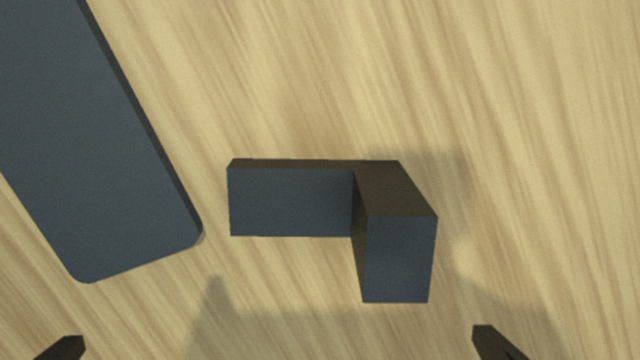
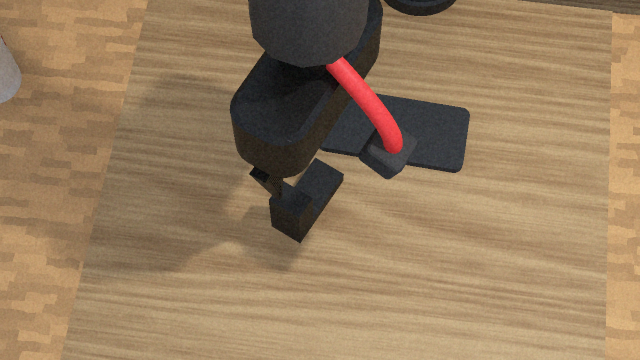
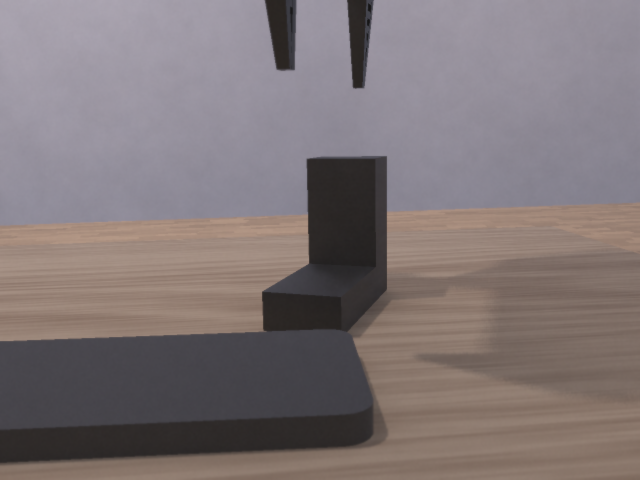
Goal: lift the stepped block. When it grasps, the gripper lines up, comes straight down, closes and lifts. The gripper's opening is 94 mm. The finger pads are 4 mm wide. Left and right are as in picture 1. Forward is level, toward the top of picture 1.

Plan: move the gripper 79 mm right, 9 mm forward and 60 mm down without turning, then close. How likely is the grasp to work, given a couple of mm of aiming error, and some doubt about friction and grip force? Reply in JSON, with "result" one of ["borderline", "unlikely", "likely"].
{"result": "unlikely"}

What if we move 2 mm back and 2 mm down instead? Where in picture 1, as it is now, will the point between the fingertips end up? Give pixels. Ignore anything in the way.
(280, 337)

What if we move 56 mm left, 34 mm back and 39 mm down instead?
(134, 341)
